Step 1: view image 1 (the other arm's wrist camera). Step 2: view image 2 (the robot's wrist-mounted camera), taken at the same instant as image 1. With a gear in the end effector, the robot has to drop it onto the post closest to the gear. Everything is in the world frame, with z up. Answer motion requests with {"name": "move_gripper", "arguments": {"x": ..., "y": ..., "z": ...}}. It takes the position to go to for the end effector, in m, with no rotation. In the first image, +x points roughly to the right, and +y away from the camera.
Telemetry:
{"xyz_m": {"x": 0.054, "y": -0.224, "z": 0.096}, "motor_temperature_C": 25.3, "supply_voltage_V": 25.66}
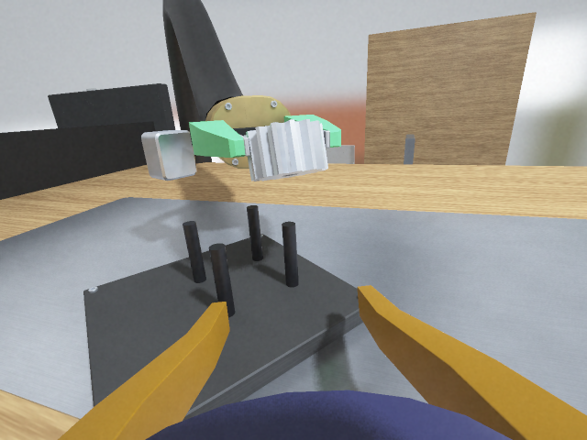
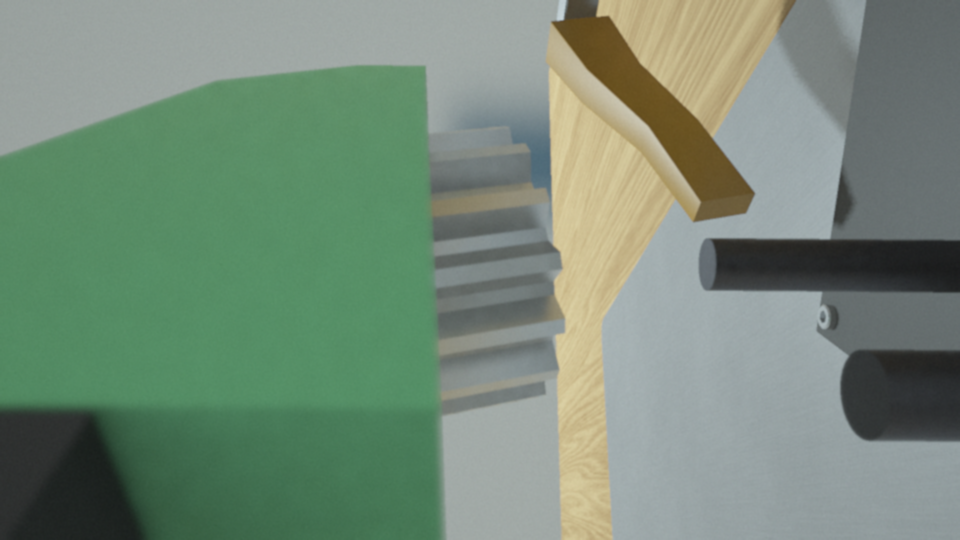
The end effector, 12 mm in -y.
{"name": "move_gripper", "arguments": {"x": 0.054, "y": -0.236, "z": 0.096}}
